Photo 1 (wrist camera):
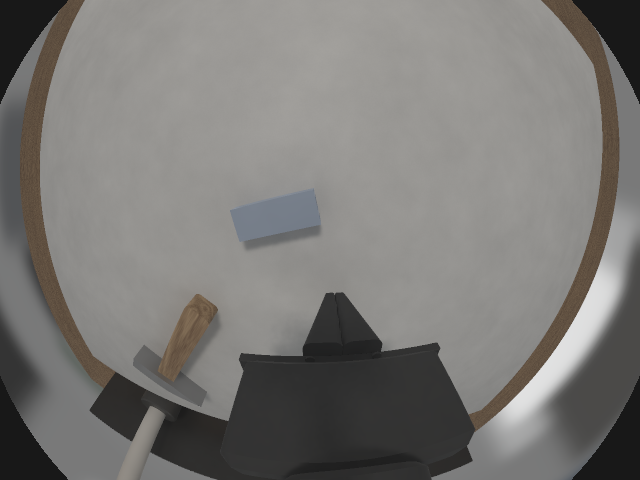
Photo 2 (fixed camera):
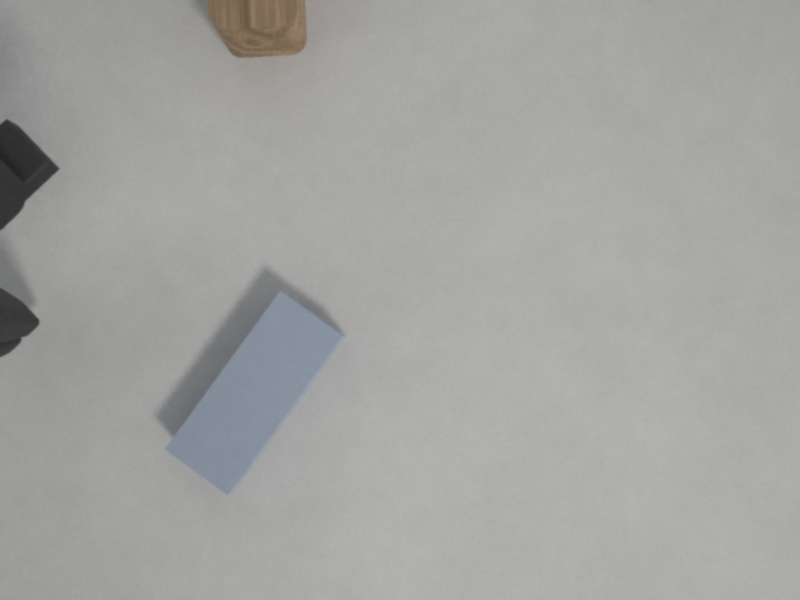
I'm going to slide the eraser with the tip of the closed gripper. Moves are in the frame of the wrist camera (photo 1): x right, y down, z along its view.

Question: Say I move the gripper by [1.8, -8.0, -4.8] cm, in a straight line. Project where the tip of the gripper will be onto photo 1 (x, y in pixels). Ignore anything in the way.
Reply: [371, 180]

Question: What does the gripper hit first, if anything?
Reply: Nothing

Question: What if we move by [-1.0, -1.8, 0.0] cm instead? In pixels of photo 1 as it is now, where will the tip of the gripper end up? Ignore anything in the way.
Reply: [322, 275]

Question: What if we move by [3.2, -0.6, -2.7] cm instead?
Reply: [383, 297]
